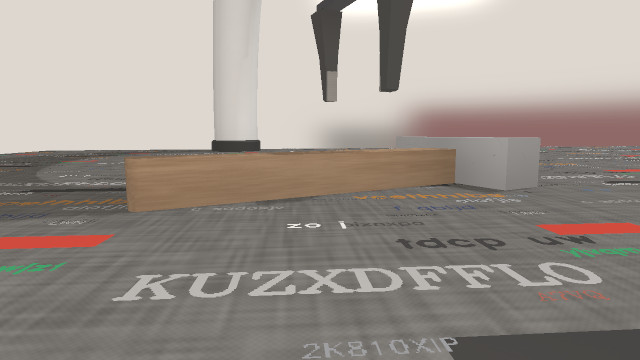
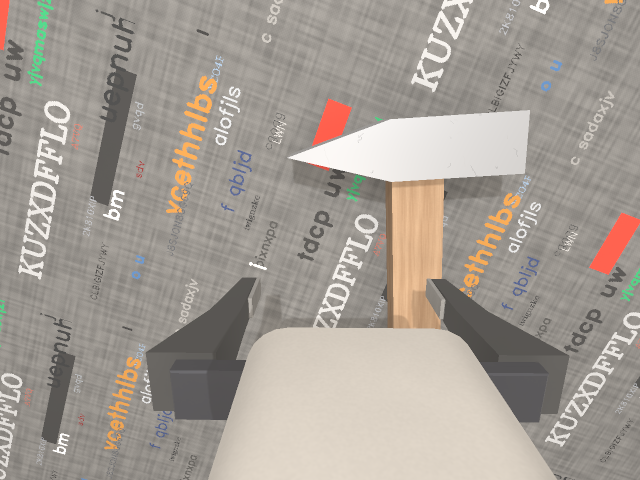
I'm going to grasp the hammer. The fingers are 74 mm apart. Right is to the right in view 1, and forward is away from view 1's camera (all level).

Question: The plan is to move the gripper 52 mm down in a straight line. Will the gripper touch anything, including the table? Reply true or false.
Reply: true
